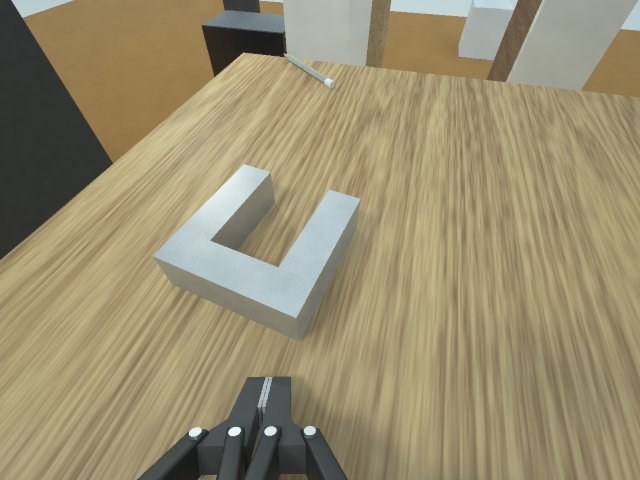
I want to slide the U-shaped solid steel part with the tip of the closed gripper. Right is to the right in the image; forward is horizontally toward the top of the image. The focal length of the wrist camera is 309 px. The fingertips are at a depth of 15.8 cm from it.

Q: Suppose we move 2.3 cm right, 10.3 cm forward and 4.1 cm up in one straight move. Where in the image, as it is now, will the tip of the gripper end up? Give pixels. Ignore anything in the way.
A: (315, 192)

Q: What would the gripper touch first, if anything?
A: The U-shaped solid steel part

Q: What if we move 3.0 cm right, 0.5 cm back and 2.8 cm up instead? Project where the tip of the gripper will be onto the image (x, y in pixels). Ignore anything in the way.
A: (329, 382)

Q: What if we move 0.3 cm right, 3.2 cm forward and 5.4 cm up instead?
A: (268, 276)
